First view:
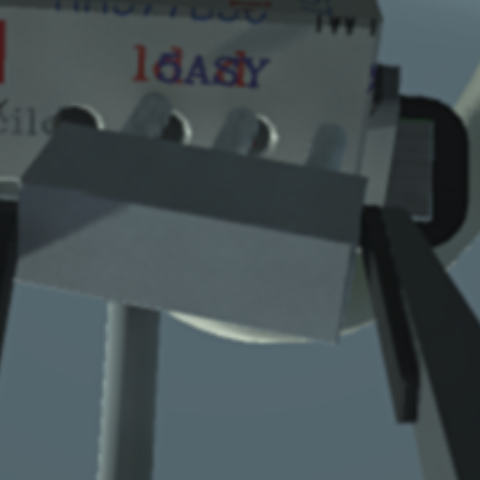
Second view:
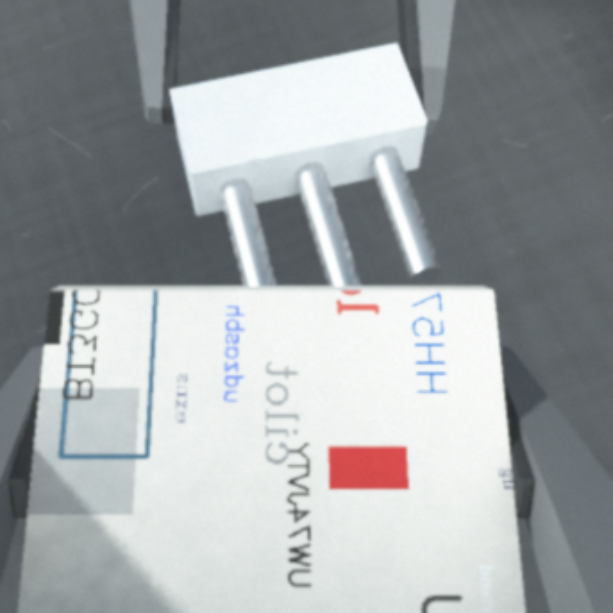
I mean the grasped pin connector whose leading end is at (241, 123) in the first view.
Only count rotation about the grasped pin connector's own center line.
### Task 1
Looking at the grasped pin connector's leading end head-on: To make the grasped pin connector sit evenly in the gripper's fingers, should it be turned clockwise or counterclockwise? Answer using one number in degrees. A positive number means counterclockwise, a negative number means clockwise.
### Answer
-6.3

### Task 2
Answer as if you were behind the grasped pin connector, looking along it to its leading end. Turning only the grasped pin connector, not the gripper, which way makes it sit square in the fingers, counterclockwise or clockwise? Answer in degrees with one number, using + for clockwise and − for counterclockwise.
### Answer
-6.3

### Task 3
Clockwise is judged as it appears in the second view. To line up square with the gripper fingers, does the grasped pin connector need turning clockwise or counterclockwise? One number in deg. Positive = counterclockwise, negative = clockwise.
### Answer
-6.3

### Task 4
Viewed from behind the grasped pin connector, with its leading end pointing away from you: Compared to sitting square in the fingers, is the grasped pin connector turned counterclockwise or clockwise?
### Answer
Clockwise
